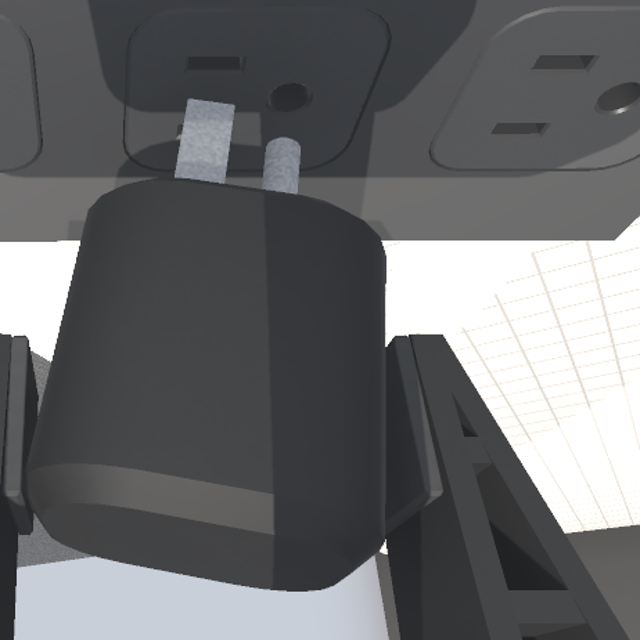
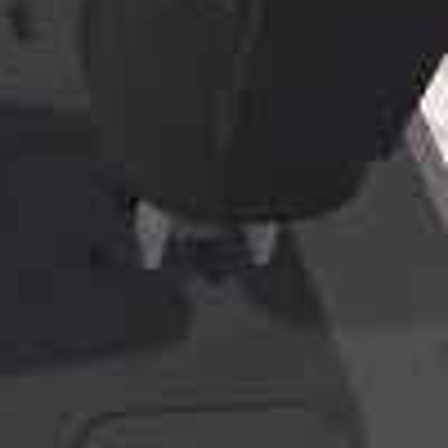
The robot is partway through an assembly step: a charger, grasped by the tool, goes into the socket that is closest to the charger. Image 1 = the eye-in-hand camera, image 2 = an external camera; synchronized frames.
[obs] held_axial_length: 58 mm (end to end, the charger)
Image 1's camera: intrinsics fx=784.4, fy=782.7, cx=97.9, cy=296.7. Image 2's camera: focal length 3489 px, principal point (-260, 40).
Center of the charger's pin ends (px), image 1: (241, 140)
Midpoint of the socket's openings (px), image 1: (246, 100)
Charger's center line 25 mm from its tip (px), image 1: (223, 290)
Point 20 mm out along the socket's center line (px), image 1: (261, 218)
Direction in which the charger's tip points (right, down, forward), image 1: [0.18, -0.85, 0.49]
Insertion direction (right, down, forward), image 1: [0.00, -0.87, 0.50]
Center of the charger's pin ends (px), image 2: (191, 211)
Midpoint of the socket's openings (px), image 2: (146, 233)
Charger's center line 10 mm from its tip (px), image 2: (205, 155)
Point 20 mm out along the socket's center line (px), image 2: (169, 97)
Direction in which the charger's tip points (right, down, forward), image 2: [-0.07, 0.66, 0.75]
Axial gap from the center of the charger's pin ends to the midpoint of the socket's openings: 3.2 mm
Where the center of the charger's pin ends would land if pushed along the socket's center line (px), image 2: (187, 232)
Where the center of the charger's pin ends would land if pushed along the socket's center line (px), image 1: (239, 123)
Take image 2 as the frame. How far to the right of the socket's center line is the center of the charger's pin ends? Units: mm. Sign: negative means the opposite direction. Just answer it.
4.6
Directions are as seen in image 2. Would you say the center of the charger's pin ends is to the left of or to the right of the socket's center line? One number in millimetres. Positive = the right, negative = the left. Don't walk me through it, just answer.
4.6
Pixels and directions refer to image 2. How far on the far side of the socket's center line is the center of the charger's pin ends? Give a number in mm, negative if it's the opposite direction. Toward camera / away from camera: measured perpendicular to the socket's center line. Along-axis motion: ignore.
1.4
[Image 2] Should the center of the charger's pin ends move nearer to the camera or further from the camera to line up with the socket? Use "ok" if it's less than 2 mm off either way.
ok
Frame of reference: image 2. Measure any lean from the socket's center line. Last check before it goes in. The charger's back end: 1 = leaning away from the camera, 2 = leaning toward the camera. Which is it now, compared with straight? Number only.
2
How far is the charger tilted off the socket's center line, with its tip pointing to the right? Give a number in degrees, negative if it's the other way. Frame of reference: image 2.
-3
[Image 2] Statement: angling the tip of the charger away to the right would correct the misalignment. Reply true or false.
true
